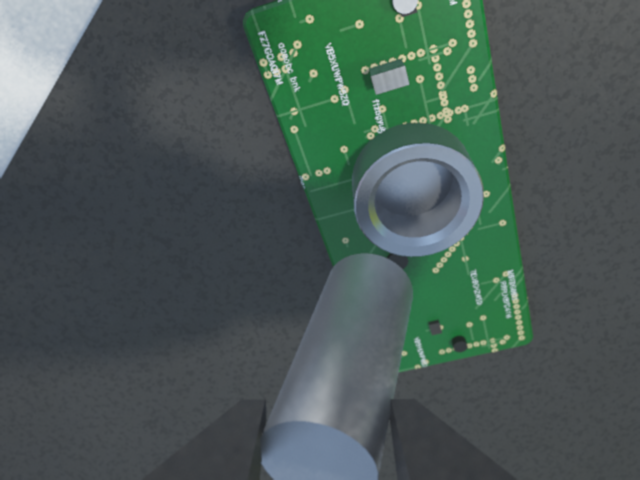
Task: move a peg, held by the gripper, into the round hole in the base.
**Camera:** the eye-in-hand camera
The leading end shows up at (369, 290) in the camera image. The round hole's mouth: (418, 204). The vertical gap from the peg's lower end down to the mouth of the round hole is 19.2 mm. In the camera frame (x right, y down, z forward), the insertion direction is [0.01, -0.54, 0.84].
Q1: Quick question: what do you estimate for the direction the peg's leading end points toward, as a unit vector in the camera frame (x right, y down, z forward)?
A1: [0.25, -0.52, 0.82]

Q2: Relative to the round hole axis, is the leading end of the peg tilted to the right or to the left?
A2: Right

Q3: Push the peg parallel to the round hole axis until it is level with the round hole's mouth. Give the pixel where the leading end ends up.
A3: (364, 245)

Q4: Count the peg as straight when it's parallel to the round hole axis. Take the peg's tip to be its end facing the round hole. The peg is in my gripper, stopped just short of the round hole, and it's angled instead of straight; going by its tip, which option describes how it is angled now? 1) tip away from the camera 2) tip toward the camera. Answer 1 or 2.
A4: 1

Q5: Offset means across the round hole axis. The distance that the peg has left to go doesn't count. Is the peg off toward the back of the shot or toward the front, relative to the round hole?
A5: Toward the back

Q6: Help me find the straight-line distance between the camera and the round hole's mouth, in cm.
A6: 14.4 cm

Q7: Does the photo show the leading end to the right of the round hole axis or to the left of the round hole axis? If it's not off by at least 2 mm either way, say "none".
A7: Left

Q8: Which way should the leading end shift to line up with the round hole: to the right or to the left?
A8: Right

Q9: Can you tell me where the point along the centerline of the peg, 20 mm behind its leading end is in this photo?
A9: (352, 347)

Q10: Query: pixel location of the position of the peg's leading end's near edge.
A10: (362, 253)

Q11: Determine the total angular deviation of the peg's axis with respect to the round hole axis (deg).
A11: 14.2
